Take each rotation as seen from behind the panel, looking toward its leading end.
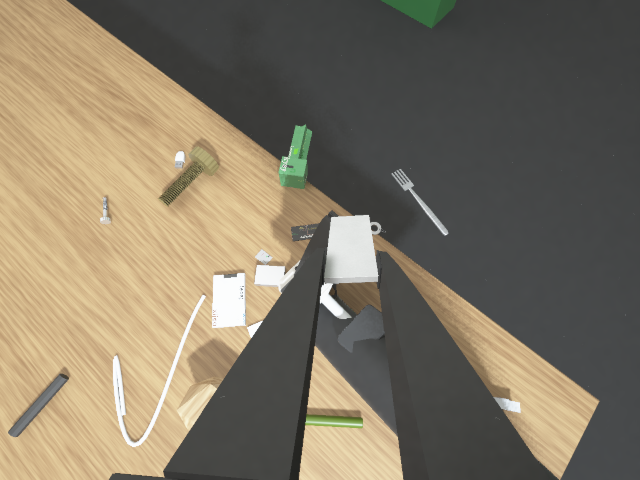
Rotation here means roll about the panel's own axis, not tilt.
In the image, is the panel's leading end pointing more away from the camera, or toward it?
away

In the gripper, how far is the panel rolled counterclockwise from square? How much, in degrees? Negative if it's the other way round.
7
